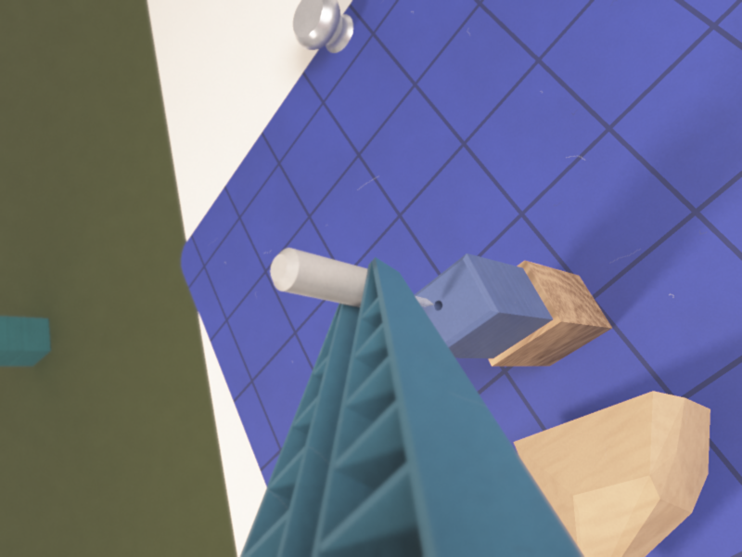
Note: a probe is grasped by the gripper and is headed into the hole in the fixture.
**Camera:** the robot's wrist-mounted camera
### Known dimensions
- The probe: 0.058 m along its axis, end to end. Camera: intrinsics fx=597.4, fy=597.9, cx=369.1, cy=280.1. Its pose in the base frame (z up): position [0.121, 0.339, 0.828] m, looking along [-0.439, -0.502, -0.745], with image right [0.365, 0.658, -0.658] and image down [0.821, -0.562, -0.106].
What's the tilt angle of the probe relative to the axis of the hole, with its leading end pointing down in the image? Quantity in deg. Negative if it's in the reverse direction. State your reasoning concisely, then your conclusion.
Leading end at (433, 304)
50 mm back along its center line: (305, 274)
If it were straight, that would be at (314, 288)
The difference has a component of 13.7 px up in the image
At about 4.06 px/mm, that's 13.7 / 4.06 = 3.4 mm
Its tail end leans asin(3.4 / 50) = 4° that way, so its leading end points down in the image
So: 4
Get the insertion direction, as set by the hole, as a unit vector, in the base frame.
[0.00, 0.00, -1.00]
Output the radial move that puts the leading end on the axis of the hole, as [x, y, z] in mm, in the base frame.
[0.2, 0.1, 0.0]
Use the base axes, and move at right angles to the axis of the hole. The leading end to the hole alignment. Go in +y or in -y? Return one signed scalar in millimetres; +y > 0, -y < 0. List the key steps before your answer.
Move down in the image ≈ 0.1 mm, along [0.78, -0.63, 0.00]
Move away from the camera ≈ -0.2 mm, along [-0.63, -0.78, 0.00]
y: 0.1 × -0.63 + -0.2 × -0.78 = 0.1 mm
So: 0.1
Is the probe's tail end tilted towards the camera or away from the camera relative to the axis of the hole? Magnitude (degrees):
away, 5°
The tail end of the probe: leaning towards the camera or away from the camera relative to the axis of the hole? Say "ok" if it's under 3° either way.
away
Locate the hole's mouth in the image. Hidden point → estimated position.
(437, 305)
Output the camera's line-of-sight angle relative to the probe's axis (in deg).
41°
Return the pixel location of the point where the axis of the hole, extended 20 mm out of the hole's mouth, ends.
(397, 300)
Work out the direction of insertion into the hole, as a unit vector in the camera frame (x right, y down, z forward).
[0.66, 0.11, 0.75]
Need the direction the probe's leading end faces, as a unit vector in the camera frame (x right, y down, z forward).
[0.71, 0.18, 0.68]
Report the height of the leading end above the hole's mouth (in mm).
2.3 mm
